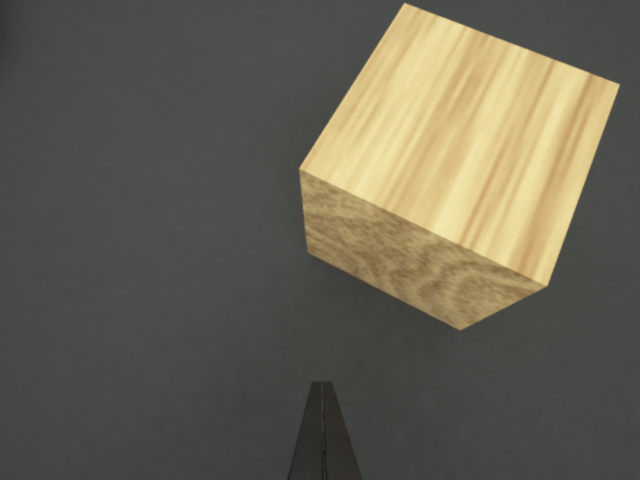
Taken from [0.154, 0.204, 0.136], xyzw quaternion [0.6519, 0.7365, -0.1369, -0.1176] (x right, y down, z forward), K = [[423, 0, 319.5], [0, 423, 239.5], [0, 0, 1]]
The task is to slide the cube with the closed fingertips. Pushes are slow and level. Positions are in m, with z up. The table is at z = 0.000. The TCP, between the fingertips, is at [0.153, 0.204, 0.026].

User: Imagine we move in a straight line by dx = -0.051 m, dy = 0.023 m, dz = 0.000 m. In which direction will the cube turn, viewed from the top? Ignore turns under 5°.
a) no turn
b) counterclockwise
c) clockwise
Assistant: a

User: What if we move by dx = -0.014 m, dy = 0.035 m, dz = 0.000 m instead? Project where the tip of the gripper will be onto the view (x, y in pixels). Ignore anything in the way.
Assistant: [467, 354]

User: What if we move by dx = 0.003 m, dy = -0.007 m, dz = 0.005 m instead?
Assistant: [290, 401]

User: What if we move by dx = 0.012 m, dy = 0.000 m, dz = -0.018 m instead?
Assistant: [316, 442]

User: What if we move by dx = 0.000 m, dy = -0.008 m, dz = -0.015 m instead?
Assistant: [292, 391]
